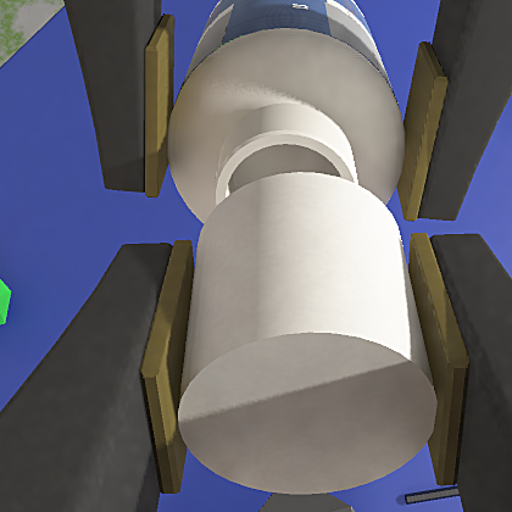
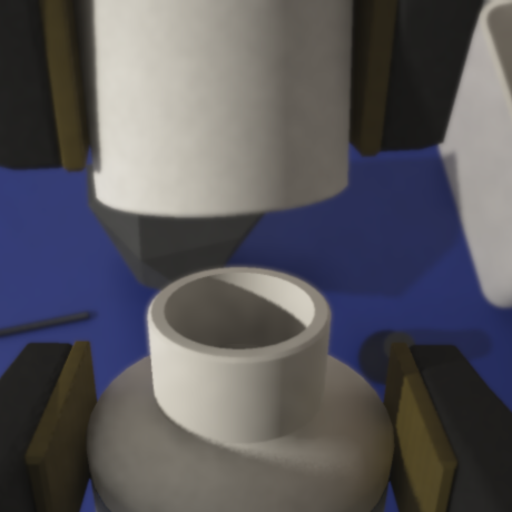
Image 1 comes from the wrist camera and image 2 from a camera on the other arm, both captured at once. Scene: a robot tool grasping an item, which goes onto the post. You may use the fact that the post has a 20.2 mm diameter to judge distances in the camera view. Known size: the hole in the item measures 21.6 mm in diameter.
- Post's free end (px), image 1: [286, 199]
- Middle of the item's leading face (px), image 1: [299, 255]
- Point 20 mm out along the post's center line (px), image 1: [285, 279]
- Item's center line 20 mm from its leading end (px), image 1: [306, 384]
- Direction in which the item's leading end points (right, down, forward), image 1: [-0.03, -0.63, 0.78]
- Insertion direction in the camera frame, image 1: [-0.01, -0.49, 0.87]
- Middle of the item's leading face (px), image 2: [221, 187]
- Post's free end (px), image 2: [239, 307]
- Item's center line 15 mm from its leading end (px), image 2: [213, 22]
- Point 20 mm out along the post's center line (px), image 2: [239, 123]
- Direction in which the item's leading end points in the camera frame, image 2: [0.05, 0.92, 0.40]
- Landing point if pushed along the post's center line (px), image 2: [223, 305]
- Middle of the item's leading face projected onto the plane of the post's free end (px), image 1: [298, 204]

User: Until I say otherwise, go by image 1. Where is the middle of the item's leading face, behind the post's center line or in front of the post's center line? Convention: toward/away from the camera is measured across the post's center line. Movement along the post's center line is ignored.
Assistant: Behind

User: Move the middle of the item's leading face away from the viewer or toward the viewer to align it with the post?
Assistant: Toward

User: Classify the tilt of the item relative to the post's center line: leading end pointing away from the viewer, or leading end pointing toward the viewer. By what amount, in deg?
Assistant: Toward, 9 degrees

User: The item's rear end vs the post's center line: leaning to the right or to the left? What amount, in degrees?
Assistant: Right, 1 degree

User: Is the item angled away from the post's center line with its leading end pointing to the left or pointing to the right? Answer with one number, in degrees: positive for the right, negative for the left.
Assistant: -1

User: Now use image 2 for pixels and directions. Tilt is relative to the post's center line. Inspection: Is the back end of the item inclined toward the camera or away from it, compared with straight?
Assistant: The back end is inclined 9° away from the camera.

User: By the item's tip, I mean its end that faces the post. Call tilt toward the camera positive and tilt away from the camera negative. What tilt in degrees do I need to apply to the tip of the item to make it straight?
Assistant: -9°
